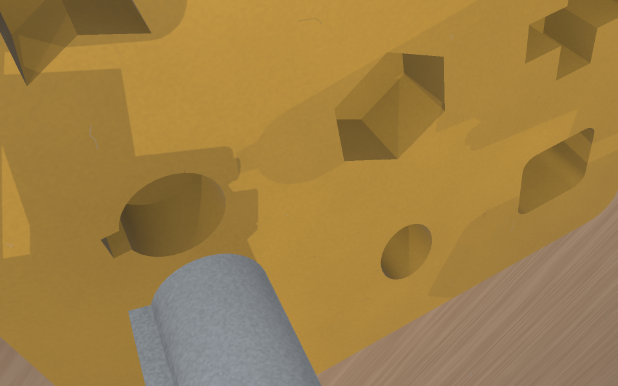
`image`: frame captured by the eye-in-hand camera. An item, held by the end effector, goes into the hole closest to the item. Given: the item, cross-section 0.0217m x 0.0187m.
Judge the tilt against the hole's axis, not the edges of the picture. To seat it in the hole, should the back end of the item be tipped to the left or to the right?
right
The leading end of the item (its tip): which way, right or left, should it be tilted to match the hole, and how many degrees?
Left, 3.2°
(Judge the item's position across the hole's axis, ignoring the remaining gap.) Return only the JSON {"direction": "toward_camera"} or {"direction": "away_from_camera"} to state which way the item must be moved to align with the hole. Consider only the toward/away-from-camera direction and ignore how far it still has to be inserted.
{"direction": "away_from_camera"}
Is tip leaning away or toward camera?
away
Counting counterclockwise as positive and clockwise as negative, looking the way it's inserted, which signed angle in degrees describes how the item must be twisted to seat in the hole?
15.2°
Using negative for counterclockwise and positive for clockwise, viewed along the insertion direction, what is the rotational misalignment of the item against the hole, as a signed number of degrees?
+15.2°
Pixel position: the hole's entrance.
(174, 216)
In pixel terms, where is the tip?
(211, 300)
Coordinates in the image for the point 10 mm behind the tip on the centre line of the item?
(230, 348)
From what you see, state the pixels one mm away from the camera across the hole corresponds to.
4.0
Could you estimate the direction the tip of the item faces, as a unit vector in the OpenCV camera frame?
[-0.38, -0.58, 0.72]
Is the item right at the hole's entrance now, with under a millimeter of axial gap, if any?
No
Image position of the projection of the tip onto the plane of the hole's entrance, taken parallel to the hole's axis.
(170, 214)
